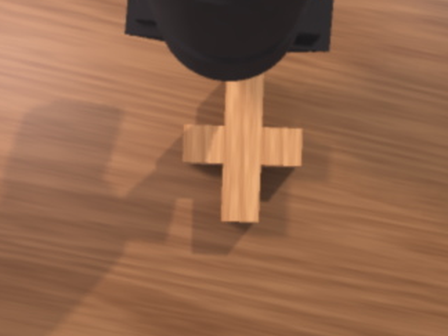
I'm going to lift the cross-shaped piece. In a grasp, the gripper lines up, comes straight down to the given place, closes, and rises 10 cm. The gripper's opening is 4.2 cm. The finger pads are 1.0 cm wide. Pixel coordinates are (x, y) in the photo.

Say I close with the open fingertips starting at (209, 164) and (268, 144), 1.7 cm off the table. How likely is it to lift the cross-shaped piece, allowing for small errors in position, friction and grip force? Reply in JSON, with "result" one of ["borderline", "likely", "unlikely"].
{"result": "unlikely"}
